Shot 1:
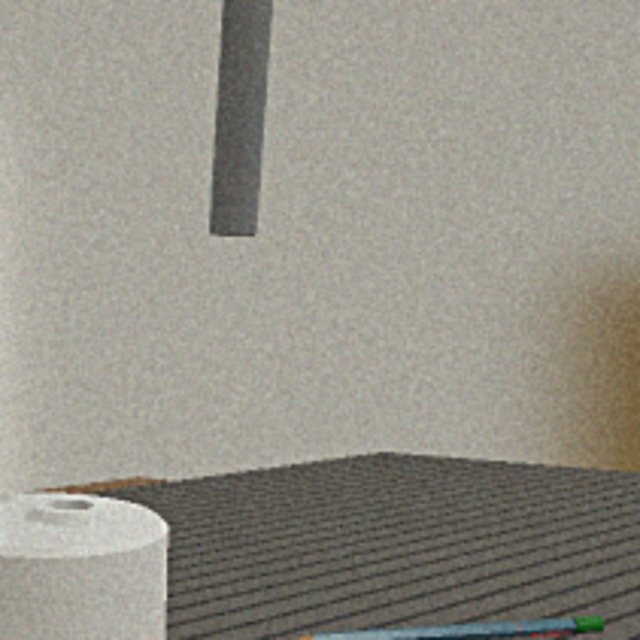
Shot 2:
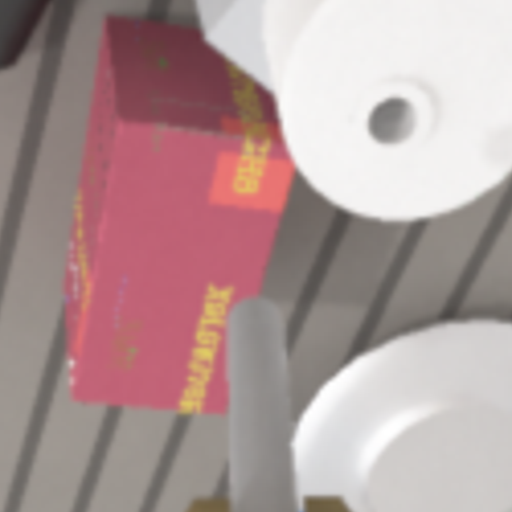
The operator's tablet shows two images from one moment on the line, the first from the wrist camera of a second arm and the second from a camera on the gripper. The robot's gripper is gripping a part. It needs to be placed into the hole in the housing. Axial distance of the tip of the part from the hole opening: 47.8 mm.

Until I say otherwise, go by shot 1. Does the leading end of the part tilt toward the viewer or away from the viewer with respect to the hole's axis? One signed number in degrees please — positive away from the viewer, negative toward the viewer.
4
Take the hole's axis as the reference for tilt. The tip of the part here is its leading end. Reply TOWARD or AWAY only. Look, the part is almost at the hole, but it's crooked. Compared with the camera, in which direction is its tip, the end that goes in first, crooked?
AWAY
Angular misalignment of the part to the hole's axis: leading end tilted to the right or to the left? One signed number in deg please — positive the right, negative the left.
-1
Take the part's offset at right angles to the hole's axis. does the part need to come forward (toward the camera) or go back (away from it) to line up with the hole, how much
back, 6.3 mm
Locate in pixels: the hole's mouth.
[70, 504]
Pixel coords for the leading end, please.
[232, 234]
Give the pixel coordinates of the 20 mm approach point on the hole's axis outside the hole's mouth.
[72, 394]
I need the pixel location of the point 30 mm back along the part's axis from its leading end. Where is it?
[245, 42]
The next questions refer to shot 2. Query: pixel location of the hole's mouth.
[392, 121]
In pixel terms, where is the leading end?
[255, 320]
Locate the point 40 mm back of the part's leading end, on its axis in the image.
[264, 492]
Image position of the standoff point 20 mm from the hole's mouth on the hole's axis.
[413, 179]
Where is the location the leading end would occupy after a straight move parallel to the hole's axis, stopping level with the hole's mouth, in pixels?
[232, 162]
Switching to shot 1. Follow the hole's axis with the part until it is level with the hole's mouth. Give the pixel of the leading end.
[222, 516]
